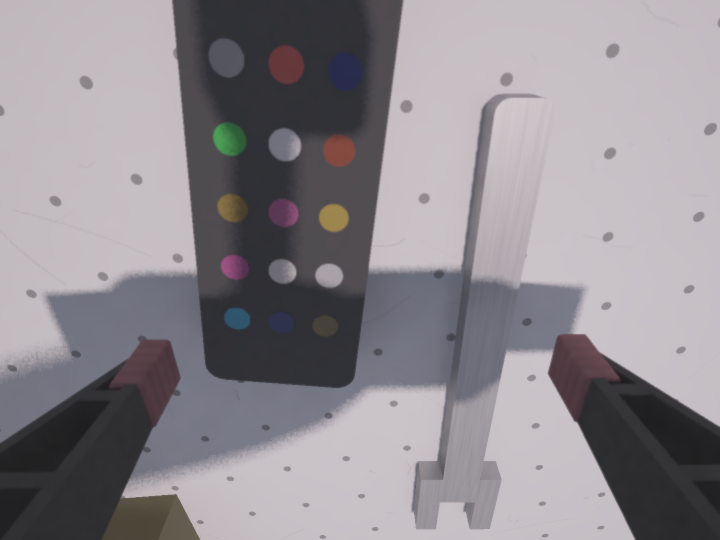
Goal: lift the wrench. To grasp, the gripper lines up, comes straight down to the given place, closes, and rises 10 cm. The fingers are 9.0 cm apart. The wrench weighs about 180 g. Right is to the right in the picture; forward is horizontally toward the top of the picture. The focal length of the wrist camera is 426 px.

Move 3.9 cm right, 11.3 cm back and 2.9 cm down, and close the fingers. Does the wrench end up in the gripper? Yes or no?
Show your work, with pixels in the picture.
Open fingertips: (348, 518) and (559, 516)
Their height above the table: 0.4 cm
Way in: clear.
The fingers overlap it by 0.4 cm from their tips.
Width at the pads: 3.0 cm
Once gripped, the pads press on it head-on.
Weight: about 180 g
Center of mass: (473, 385), 7.4 cm horizontally from the middle of where it's gripped
The pads can hold that.
Answer: Yes
